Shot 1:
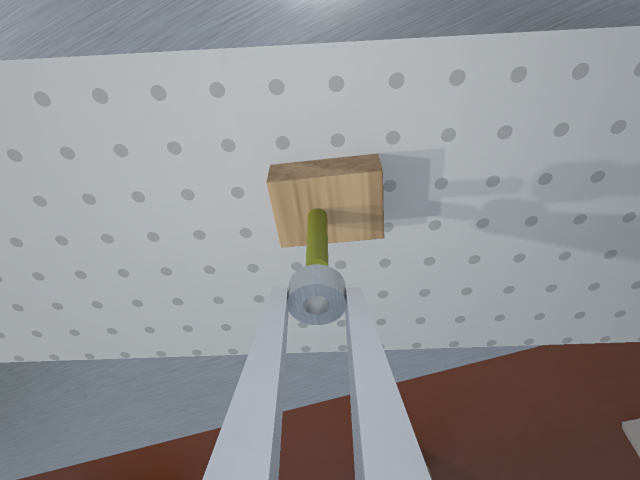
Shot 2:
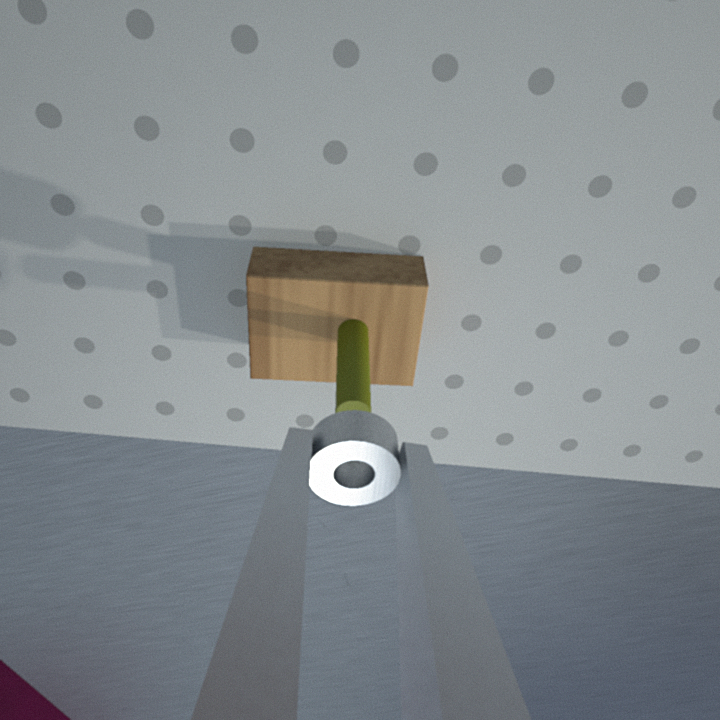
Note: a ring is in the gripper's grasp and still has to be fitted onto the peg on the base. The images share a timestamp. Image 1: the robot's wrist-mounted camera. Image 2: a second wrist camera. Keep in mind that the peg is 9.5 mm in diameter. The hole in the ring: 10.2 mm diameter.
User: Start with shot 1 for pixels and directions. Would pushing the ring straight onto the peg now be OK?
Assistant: Yes. It's lined up and straight, so push it straight on.
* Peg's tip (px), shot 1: (317, 267)
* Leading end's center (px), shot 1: (317, 285)
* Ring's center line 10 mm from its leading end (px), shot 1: (316, 304)
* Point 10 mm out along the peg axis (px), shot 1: (317, 284)
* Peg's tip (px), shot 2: (353, 414)
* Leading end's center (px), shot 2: (353, 442)
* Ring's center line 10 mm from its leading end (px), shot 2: (353, 472)
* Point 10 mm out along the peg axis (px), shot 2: (353, 441)
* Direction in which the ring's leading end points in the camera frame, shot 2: [-0.02, -0.61, 0.79]
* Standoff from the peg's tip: 10 mm
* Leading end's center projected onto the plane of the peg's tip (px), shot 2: (353, 414)
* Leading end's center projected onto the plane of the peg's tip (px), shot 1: (317, 267)
